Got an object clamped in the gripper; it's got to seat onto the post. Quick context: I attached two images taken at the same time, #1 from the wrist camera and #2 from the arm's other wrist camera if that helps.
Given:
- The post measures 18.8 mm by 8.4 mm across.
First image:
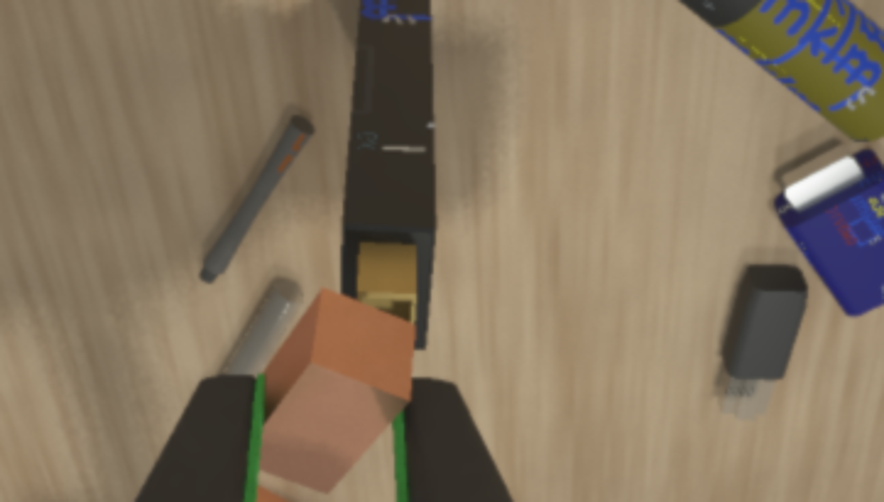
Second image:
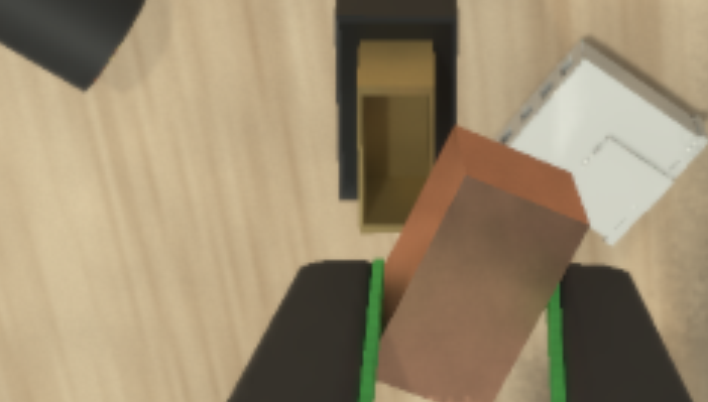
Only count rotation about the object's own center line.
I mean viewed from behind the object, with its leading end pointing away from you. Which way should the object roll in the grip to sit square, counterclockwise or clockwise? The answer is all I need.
counterclockwise

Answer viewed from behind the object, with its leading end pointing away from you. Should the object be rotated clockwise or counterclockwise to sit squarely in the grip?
counterclockwise
